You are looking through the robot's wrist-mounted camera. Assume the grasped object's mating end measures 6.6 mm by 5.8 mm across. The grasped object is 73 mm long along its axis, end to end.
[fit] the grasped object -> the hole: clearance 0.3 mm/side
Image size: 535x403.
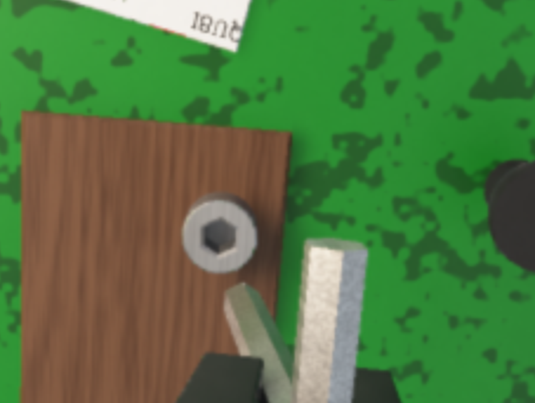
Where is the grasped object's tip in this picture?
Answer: x=241, y=300
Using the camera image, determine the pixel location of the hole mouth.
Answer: x=219, y=238
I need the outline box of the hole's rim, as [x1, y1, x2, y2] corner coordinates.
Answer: [203, 221, 235, 254]
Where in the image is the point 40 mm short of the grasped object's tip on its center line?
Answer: x=274, y=377
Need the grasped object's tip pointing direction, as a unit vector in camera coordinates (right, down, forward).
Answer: [-0.13, -0.30, 0.95]
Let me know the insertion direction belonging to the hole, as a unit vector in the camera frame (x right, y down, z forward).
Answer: [0.00, -0.34, 0.94]
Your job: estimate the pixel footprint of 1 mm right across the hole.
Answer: 4.9
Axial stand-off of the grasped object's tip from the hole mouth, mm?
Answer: Hard to tell from nearly end-on: probably 22 to 44 mm. A look from the side would help.
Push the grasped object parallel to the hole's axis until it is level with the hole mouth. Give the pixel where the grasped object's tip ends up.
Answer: x=243, y=246
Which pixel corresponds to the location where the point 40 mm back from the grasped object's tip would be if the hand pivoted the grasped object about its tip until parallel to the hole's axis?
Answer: x=236, y=390
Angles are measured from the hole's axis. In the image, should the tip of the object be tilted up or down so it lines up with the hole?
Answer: up
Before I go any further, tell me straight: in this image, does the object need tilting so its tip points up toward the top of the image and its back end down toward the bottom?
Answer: Yes
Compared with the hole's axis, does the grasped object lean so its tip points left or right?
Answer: left
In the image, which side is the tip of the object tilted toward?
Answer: Left
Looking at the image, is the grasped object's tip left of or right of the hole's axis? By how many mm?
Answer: right, 4.9 mm
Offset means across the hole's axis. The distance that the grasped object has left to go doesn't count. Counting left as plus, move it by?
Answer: 4.9 mm
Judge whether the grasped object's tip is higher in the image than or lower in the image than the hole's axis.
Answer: lower
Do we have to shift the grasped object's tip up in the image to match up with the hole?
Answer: yes
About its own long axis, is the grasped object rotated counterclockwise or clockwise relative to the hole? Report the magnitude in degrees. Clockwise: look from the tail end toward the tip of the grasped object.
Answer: 0 degrees
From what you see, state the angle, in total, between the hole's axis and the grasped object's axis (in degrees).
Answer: 8 degrees
